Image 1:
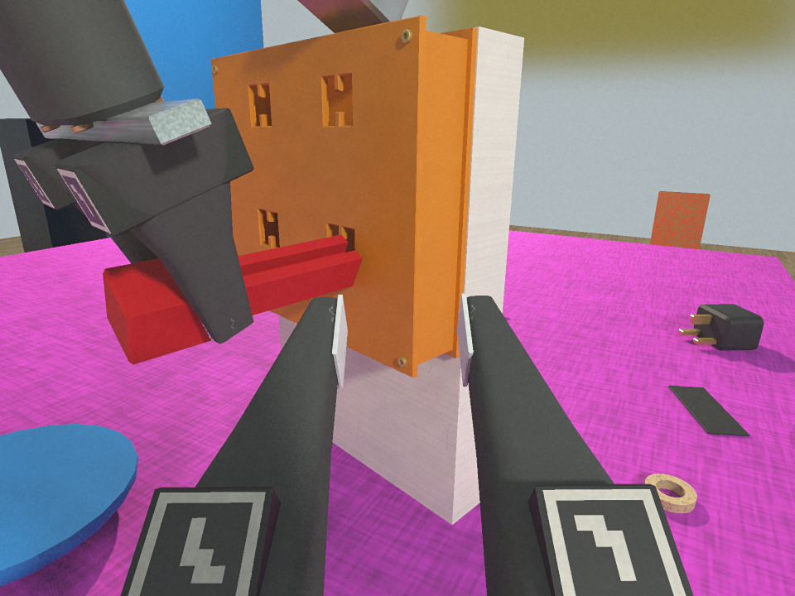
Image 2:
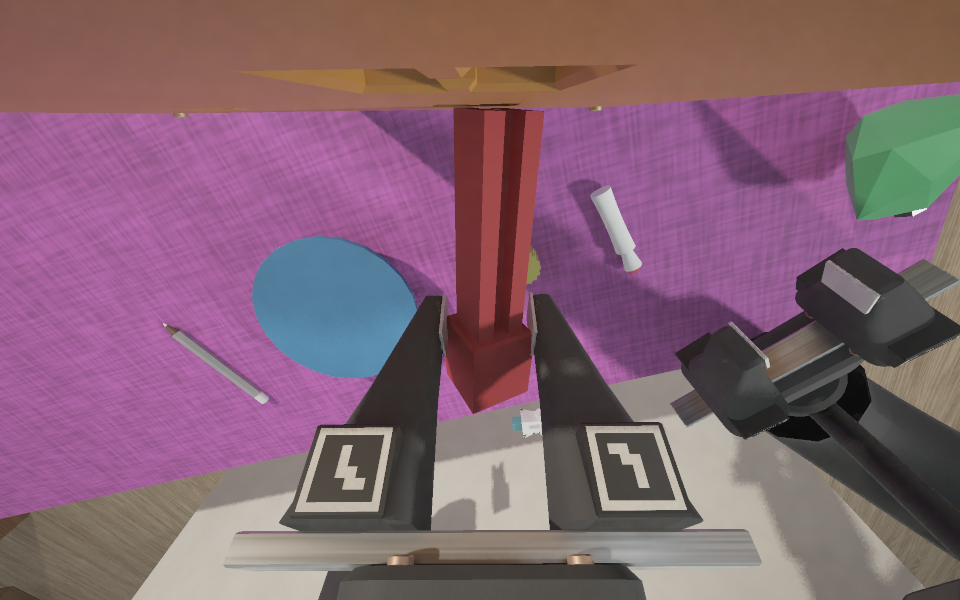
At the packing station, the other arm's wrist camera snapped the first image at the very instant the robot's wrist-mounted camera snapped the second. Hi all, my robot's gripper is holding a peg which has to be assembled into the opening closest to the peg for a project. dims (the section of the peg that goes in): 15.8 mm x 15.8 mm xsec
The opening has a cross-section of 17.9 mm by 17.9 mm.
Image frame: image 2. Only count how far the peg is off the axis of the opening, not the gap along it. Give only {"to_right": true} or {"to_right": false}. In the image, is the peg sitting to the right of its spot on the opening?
{"to_right": true}
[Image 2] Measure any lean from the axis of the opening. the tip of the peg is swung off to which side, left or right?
right
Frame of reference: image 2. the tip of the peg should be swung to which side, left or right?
left
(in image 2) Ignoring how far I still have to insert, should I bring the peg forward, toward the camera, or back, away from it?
I should bring it forward.
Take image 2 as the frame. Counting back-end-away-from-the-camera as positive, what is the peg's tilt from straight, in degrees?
3 degrees
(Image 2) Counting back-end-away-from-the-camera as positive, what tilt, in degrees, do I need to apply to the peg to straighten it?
-3 degrees
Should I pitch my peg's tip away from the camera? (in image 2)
Yes.
